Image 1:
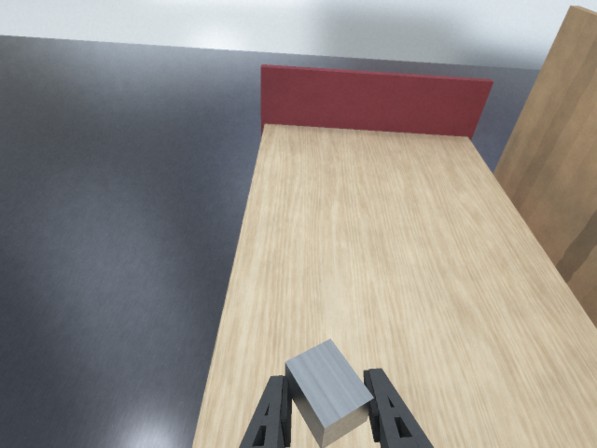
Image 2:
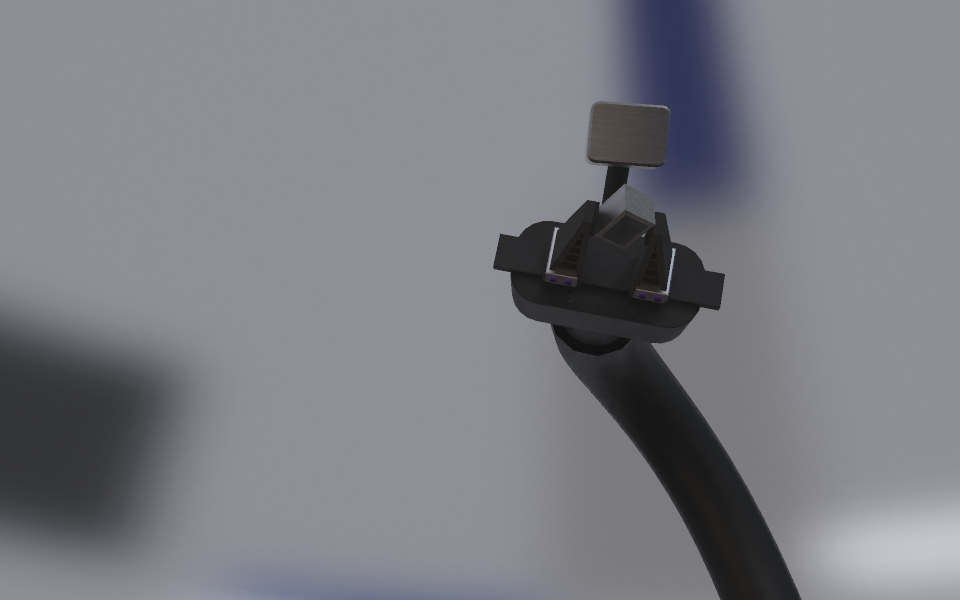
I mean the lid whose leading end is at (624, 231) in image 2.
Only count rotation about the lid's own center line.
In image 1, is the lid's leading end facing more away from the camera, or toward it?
Away
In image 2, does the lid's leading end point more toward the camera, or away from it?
Toward
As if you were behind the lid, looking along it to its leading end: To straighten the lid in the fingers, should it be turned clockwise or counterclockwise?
Clockwise
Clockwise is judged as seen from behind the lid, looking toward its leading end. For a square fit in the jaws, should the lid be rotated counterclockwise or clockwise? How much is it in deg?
Clockwise, 29°
